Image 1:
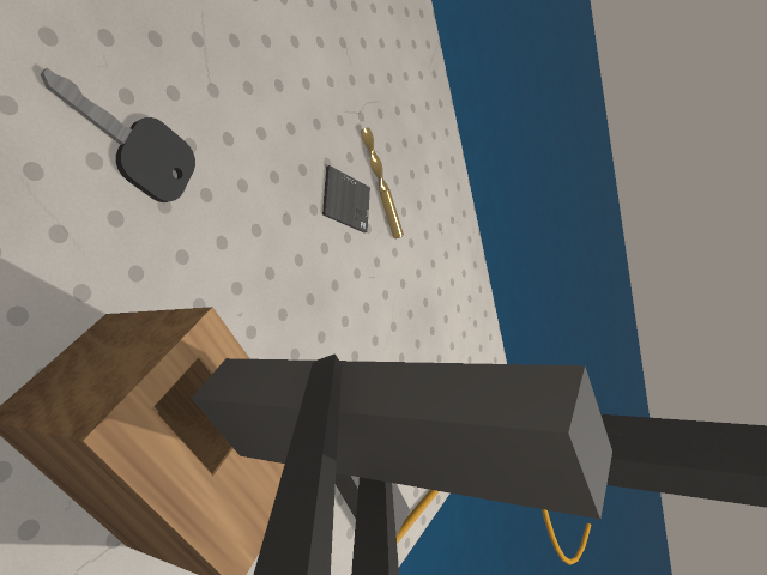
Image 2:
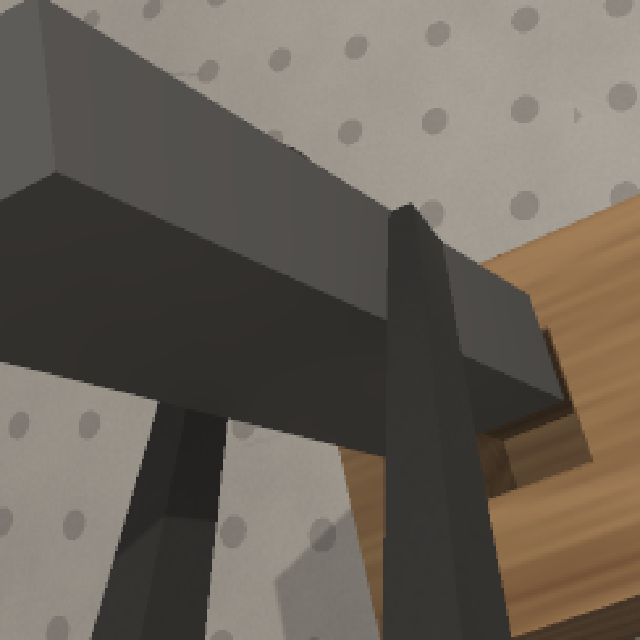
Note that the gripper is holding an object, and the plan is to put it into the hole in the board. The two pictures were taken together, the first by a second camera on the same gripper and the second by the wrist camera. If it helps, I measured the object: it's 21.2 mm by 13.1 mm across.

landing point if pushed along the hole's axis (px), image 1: (222, 406)
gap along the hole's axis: 3.9 mm
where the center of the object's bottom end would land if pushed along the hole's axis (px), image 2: (480, 384)
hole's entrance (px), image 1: (206, 416)
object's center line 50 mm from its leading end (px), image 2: (237, 283)
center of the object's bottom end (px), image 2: (467, 378)
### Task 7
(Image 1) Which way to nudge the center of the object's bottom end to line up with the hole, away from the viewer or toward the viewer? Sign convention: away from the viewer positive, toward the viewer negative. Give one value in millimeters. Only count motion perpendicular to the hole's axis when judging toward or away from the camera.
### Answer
-4.4
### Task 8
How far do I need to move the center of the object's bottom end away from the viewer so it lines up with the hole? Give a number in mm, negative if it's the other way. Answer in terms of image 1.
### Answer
-4.4
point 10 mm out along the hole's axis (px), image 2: (443, 416)
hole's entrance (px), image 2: (477, 428)
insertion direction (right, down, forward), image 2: [0.46, 0.40, 0.79]
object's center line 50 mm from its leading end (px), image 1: (399, 424)
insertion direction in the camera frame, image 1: [-0.81, 0.06, 0.58]
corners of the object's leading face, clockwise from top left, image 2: (379, 358), (529, 294), (564, 400), (405, 463)
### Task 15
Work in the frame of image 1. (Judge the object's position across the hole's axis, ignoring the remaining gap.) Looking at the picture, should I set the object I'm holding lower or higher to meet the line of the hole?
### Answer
lower
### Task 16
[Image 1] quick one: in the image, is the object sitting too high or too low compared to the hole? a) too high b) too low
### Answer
a
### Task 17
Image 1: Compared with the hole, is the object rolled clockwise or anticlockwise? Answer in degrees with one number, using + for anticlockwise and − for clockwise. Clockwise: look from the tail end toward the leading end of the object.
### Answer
0
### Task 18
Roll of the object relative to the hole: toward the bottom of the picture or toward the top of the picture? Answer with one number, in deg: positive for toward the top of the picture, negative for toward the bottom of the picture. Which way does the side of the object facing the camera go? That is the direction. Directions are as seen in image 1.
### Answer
0
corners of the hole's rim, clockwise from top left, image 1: (199, 357), (250, 422), (212, 474), (153, 408)
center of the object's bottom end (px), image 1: (232, 407)
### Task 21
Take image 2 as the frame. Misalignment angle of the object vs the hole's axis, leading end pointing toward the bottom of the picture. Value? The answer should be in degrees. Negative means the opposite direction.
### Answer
0
